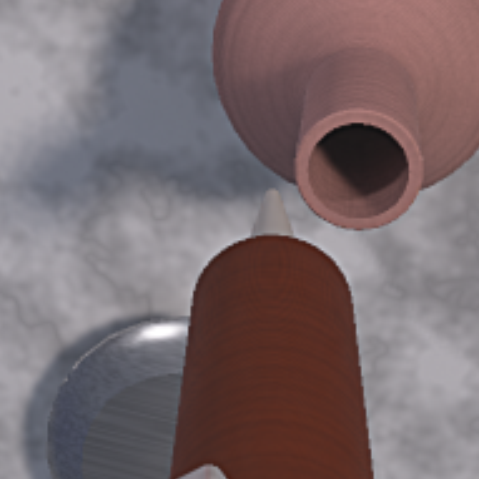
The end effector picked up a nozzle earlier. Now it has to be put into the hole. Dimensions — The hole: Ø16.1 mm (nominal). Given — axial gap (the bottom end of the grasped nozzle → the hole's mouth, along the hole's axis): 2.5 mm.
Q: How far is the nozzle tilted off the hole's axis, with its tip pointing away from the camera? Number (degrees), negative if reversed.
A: -1
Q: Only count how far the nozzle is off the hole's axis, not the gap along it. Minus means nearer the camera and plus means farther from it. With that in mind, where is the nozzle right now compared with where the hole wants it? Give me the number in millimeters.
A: +4.9 mm
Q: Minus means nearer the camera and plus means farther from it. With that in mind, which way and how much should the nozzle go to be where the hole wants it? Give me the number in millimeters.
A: -4.9 mm
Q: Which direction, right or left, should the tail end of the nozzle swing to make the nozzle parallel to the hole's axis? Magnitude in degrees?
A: left, 4 degrees
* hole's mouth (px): (358, 171)
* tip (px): (272, 196)
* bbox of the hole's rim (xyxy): [307, 123, 409, 218]
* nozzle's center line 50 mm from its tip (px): (271, 361)
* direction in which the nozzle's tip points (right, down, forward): [0.01, -0.25, 0.97]
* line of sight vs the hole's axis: 21 degrees
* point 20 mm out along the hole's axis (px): (356, 221)
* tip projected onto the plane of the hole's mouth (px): (273, 190)
